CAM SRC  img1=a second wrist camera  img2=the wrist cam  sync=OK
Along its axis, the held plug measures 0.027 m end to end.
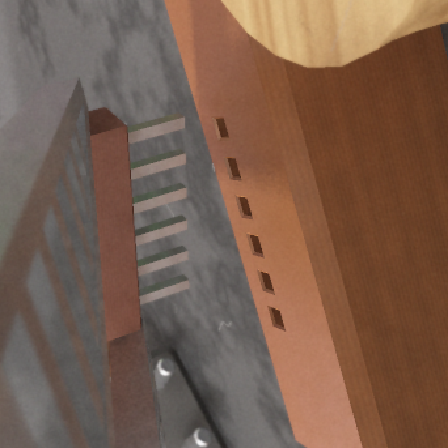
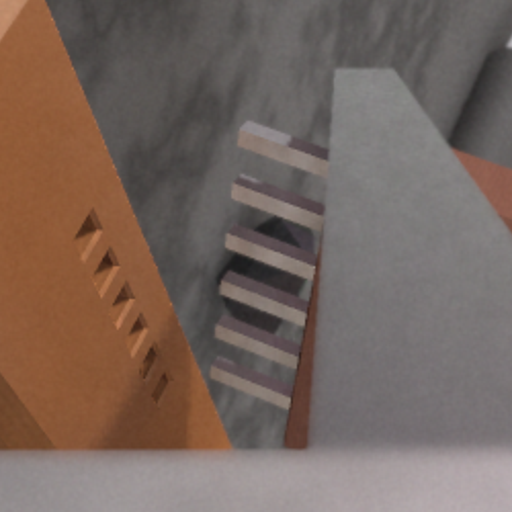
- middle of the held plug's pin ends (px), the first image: (184, 206)
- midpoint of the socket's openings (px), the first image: (249, 226)
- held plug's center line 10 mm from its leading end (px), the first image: (116, 227)
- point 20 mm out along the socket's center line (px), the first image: (105, 287)
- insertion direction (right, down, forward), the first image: [0.90, -0.37, 0.22]
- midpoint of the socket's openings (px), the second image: (129, 320)
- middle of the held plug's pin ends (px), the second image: (227, 259)
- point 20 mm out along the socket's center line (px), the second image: (360, 401)
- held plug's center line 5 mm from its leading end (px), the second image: (280, 279)
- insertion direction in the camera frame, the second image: [-0.91, -0.31, 0.27]
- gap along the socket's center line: 3.6 mm
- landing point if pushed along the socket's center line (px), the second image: (189, 246)
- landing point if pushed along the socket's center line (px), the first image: (207, 196)

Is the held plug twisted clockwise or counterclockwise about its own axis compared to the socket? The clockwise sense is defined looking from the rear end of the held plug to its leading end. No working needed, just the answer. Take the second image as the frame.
clockwise

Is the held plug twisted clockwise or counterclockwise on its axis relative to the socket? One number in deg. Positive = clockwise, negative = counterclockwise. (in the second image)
23.8

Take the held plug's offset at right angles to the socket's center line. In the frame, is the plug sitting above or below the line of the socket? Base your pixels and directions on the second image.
Above

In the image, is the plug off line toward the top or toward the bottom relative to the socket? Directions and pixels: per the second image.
Toward the top

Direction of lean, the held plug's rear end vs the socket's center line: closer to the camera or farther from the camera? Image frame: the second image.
farther

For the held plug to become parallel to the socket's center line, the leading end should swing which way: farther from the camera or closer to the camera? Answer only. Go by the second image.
farther

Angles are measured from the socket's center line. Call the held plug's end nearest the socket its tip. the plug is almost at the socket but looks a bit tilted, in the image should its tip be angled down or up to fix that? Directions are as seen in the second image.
its tip should be angled down.

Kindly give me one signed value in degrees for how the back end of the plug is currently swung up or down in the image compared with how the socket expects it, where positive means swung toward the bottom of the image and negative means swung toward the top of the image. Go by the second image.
+2.7°

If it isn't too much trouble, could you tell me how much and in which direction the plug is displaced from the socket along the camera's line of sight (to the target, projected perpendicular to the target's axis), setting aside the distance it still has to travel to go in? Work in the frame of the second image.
6.8 mm away from the camera

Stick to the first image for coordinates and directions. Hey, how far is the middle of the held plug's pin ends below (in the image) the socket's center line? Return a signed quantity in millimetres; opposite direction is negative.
-5.6

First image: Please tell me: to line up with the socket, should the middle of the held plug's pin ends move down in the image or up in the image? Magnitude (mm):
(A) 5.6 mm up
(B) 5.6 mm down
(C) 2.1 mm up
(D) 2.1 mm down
B

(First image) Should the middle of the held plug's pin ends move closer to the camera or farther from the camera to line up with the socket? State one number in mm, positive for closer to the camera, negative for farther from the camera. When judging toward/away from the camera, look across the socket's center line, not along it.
8.3
